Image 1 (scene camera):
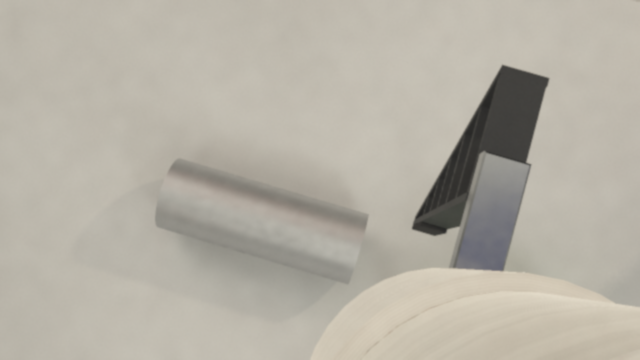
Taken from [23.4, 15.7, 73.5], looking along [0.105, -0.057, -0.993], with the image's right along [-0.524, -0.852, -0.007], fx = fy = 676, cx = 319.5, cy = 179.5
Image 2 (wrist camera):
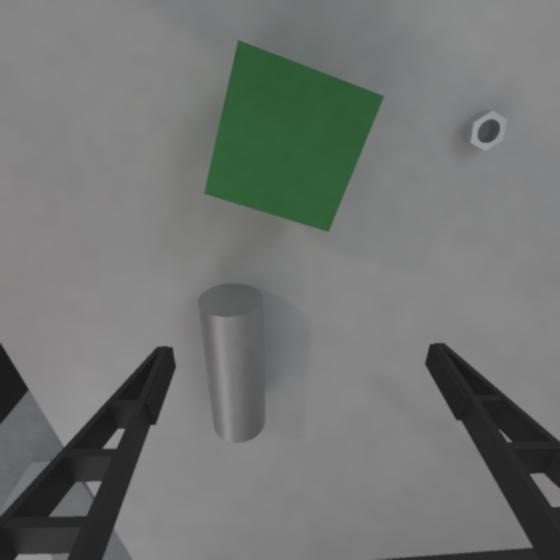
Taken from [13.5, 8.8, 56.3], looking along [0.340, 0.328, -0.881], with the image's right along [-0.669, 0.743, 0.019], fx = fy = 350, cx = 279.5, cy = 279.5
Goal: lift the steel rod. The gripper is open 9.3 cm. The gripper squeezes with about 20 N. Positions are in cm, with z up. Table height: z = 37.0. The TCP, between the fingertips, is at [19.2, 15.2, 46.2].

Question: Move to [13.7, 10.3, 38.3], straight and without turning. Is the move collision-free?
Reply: Yes

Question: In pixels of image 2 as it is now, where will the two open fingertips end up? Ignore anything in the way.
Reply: [195, 121] and [393, 121]

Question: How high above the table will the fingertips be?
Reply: 1.3 cm

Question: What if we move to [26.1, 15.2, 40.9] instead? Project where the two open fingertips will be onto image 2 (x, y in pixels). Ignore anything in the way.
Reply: [128, 366] and [292, 364]

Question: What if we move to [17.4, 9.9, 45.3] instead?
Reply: [74, 220] and [361, 219]

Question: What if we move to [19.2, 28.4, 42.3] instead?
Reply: [379, 426] and [535, 424]

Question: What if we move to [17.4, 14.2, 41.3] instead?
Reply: [205, 252] and [404, 251]

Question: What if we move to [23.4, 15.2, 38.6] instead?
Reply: [166, 313] and [320, 311]

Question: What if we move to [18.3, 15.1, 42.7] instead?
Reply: [203, 291] and [411, 290]

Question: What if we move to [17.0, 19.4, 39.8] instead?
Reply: [291, 293] and [460, 292]

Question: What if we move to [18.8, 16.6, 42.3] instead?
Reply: [225, 312] and [420, 310]
